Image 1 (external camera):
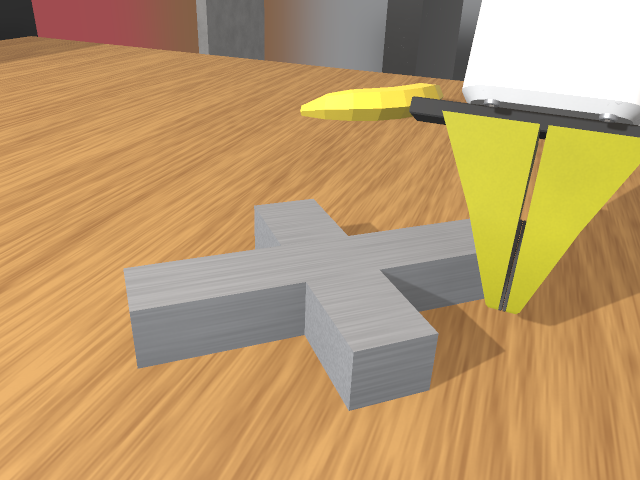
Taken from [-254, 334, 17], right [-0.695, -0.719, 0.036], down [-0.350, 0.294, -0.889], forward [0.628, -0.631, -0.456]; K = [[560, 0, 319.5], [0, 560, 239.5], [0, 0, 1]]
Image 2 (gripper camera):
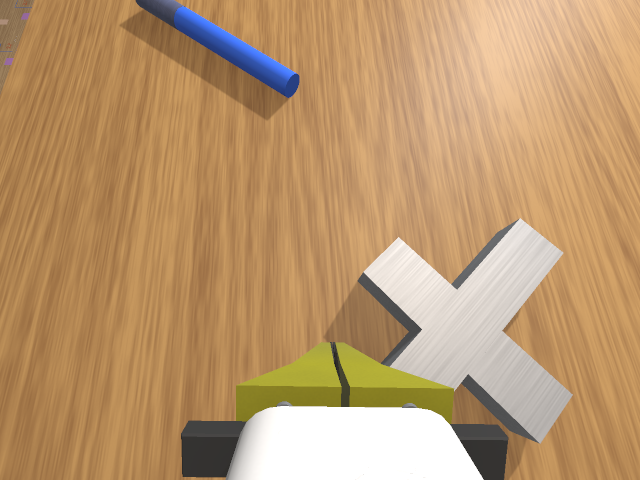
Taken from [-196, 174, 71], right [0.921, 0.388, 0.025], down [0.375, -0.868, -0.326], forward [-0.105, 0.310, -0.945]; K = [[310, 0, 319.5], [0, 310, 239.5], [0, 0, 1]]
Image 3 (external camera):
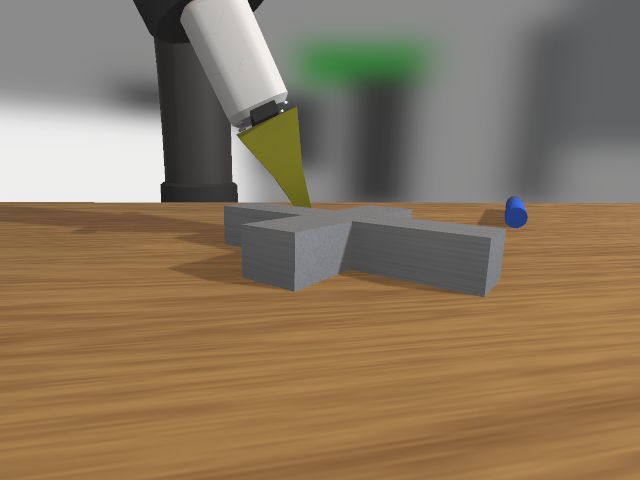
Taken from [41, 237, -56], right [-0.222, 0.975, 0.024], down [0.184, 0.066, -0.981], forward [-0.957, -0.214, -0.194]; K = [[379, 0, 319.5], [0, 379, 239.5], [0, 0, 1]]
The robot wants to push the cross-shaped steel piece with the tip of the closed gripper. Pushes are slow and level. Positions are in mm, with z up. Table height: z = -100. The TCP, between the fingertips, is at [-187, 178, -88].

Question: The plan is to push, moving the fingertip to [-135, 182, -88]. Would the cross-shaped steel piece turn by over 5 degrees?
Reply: Yes.

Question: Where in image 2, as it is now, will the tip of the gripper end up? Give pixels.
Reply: [437, 384]

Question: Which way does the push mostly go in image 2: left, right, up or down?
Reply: right

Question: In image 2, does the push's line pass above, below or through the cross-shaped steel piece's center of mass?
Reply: Below it
